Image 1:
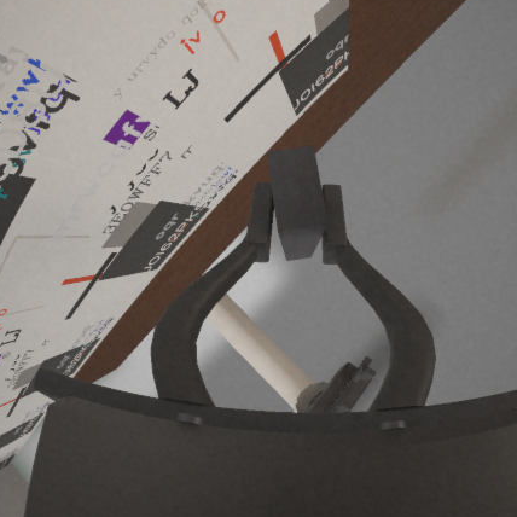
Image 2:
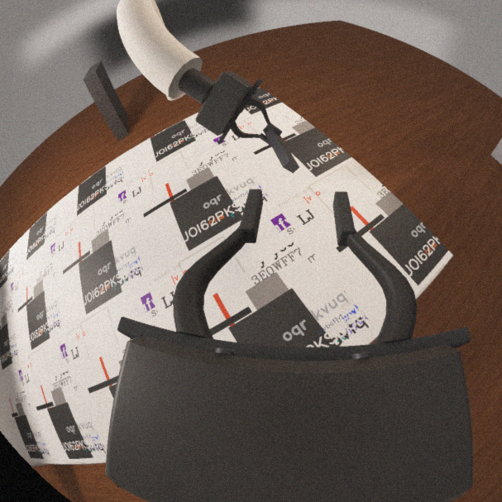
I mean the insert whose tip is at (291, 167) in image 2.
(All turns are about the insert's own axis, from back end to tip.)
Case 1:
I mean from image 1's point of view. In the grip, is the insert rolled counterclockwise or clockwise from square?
Counterclockwise
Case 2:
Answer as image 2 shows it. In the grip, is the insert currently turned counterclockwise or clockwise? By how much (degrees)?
10.2° clockwise
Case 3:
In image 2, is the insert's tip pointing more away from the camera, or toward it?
Toward
